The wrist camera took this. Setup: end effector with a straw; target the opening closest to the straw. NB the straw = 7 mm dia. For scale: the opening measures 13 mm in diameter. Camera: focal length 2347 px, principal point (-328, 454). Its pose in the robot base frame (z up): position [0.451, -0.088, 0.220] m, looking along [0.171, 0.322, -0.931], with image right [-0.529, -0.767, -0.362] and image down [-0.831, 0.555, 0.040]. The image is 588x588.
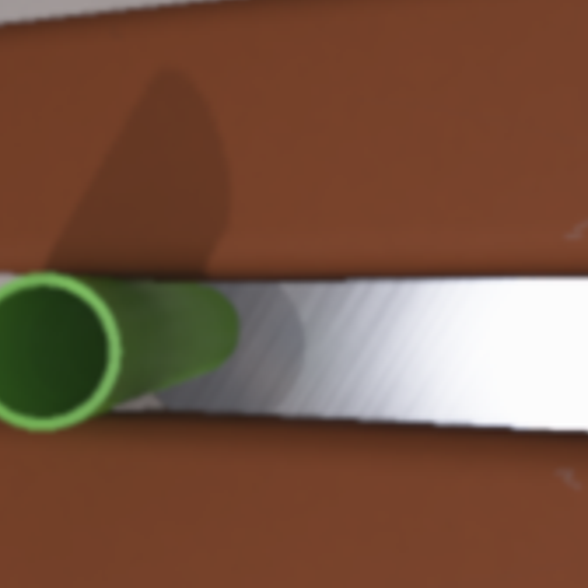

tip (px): (194, 329)
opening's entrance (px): (220, 346)
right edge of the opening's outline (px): (305, 346)
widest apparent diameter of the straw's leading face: 92 px
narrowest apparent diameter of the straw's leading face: 89 px
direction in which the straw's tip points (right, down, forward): [0.30, -0.06, 0.95]
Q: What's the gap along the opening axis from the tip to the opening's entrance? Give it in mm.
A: Can't tell exactly from nearly end-on: probably 0 to 15 mm. A look from the side would help.
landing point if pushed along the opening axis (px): (198, 329)
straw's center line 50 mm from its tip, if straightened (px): (61, 320)
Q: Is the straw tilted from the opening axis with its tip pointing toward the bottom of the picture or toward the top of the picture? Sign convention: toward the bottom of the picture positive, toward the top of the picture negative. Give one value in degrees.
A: -1
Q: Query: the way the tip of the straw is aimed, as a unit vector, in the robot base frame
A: [0.06, 0.04, -1.00]
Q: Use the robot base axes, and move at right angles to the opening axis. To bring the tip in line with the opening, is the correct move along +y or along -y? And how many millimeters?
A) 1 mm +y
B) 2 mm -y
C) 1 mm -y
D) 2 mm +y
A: C
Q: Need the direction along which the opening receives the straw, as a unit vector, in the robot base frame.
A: [0.00, 0.00, -1.00]
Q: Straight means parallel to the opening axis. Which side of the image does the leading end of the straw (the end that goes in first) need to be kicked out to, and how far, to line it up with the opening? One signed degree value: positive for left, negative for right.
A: -4°
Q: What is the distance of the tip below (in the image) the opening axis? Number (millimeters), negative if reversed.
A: -1
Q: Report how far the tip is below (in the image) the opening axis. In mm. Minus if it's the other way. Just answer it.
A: -1
